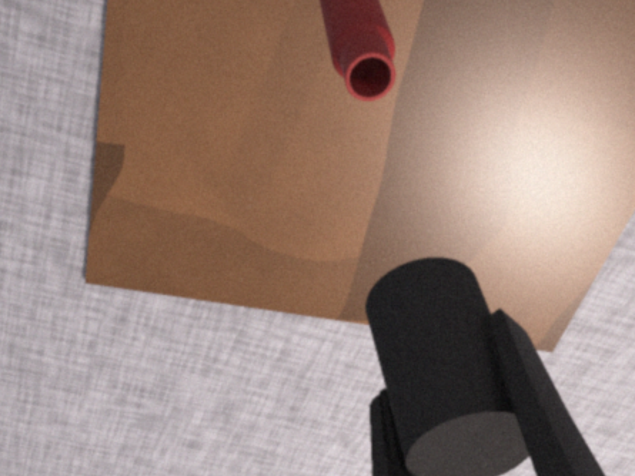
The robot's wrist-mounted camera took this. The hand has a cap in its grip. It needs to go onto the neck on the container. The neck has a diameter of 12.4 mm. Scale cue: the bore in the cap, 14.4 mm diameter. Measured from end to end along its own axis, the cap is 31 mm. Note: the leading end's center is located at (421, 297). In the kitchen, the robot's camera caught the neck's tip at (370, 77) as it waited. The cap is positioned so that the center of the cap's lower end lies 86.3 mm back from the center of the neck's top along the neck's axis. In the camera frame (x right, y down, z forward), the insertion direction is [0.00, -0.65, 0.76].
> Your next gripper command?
Tilt the cap's tail end 2° left and 9° towards the camera, pivoting on its leading end. Shift the cap 1.9 mm right and 0.9 mm towards the camera. Then push it straight on.
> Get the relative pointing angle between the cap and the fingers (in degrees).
10
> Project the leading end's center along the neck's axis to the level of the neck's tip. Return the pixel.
(363, 83)
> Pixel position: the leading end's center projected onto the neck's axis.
(431, 290)
